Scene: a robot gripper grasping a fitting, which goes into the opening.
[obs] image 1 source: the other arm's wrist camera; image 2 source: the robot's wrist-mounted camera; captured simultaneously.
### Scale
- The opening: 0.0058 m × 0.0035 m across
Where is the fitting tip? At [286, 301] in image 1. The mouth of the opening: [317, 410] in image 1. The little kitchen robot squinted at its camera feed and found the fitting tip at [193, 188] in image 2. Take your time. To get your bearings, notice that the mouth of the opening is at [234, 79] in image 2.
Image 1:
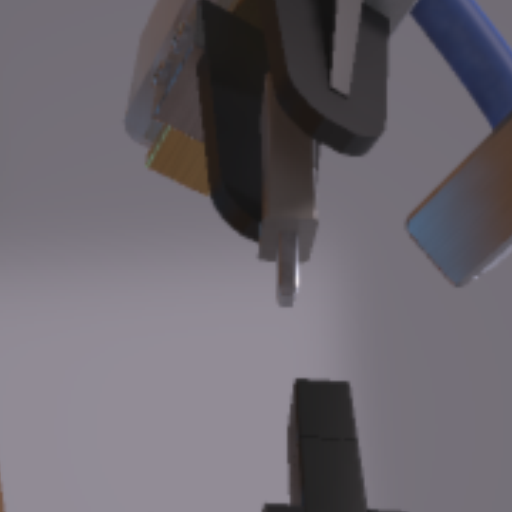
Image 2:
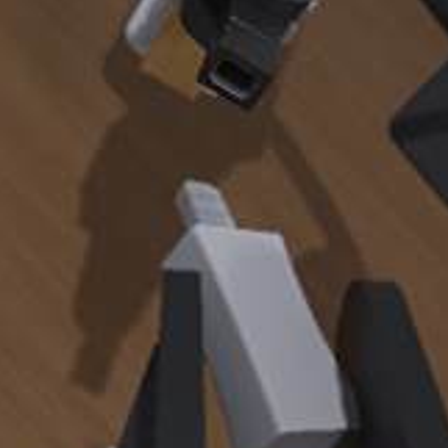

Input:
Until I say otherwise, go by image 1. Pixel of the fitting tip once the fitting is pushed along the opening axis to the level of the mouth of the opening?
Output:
[292, 408]
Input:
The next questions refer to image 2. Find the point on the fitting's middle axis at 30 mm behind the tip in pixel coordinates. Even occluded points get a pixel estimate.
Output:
[296, 420]
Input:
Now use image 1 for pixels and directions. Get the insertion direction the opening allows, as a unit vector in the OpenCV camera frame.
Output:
[-0.02, 0.63, -0.78]
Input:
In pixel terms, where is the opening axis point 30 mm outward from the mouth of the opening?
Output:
[306, 282]
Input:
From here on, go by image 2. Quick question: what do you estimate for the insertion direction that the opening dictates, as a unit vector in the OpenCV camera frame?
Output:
[0.20, -0.55, 0.81]
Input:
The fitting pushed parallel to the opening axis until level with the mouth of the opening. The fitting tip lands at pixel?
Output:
[222, 95]
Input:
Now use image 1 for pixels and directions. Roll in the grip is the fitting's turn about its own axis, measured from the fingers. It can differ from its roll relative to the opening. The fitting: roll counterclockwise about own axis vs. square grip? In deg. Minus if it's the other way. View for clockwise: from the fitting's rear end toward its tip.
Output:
-28
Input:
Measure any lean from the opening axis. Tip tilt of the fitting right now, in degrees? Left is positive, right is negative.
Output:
+4°
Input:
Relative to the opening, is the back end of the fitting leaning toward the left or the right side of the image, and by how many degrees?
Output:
Toward the right side, 4 degrees
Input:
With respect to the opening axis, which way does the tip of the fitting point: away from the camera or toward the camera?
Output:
Away
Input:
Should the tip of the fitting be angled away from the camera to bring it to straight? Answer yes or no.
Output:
no
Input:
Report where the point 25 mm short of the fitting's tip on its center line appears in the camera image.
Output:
[287, 146]
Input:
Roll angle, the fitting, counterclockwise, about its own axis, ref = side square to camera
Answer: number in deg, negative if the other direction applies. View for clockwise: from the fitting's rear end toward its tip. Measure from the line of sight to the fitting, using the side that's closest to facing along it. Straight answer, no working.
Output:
6
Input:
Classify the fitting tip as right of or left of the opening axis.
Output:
Left
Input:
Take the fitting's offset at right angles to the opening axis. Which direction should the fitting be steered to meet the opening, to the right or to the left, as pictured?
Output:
It should be steered to the right.
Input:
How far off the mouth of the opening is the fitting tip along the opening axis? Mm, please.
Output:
24.5 mm
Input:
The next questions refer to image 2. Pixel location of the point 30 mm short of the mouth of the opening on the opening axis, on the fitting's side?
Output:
[199, 196]
